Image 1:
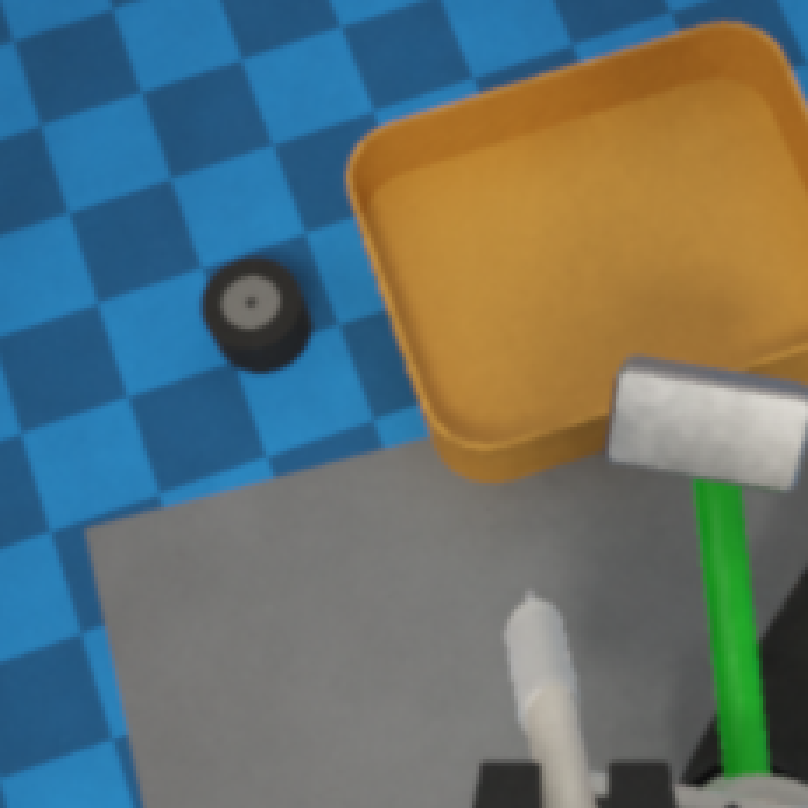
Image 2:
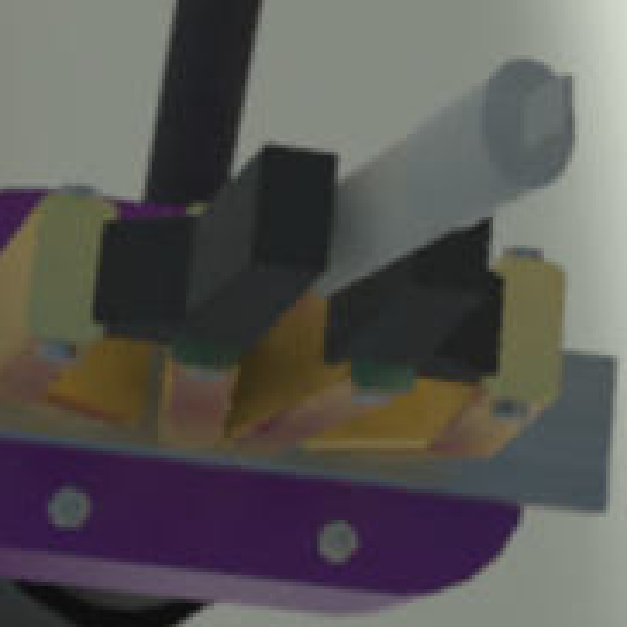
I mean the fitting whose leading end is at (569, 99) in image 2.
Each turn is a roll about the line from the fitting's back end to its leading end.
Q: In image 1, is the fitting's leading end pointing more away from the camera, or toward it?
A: away
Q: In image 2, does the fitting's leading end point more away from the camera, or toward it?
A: toward
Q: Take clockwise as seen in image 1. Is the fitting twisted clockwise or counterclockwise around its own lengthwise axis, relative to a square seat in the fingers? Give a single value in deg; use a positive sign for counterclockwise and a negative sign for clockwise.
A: -7
